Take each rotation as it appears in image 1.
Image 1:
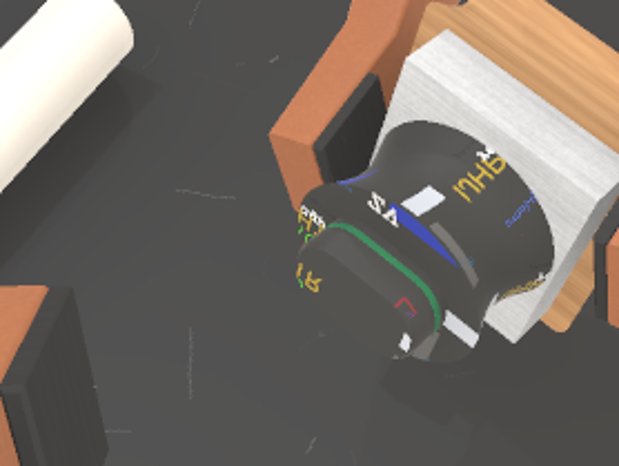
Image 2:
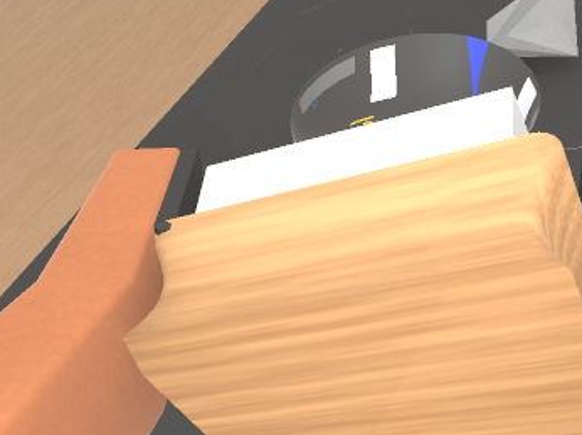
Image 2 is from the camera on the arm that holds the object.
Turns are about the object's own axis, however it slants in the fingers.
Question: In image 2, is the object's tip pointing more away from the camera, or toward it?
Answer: Away

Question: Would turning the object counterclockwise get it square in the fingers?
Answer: Yes

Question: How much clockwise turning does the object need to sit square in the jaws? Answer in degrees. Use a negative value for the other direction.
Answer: -20
